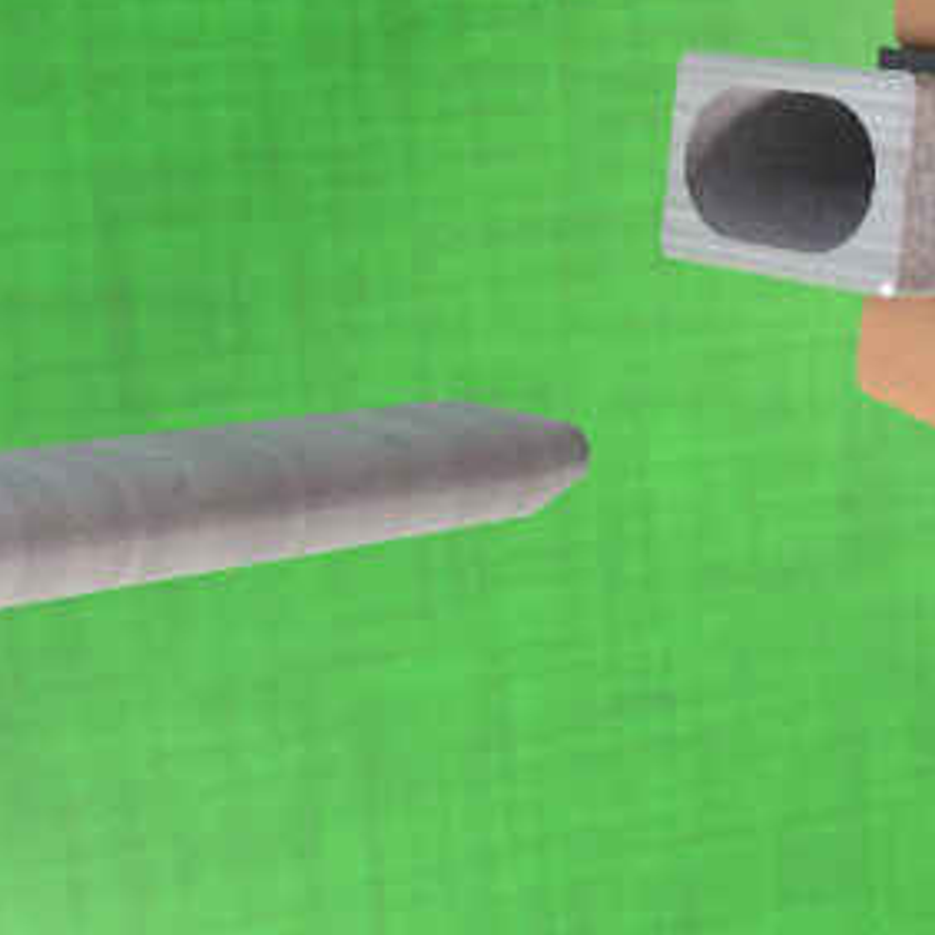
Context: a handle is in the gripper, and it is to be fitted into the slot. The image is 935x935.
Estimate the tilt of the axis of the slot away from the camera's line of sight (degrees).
40°

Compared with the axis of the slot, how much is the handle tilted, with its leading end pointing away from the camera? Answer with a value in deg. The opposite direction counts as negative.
-1

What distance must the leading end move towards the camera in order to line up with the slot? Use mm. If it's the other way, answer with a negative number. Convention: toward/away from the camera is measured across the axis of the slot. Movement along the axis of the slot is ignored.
+9.6

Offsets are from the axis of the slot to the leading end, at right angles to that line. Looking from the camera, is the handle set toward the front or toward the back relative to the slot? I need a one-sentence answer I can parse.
It is set toward the back.

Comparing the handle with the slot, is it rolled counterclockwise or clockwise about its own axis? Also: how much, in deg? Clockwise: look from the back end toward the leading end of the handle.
Counterclockwise, 1°

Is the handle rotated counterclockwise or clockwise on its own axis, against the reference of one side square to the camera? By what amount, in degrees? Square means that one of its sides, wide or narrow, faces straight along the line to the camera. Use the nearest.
Clockwise, 15°

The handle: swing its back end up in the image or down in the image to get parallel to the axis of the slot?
Up

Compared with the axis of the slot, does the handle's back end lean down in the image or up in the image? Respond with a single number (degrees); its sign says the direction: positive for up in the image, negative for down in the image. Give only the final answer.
-2

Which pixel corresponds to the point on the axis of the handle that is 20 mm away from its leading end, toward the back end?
(164, 502)

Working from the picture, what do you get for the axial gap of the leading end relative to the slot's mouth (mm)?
5.4 mm

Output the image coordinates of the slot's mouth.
(776, 168)

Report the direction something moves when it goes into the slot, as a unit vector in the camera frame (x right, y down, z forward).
[0.62, 0.01, 0.79]

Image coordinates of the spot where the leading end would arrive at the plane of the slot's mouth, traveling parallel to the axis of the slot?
(634, 438)

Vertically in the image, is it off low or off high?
Low

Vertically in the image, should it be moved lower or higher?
Higher

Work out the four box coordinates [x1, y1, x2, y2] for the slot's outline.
[685, 86, 875, 252]

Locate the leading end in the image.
(551, 447)

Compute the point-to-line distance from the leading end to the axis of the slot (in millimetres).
15.6 mm
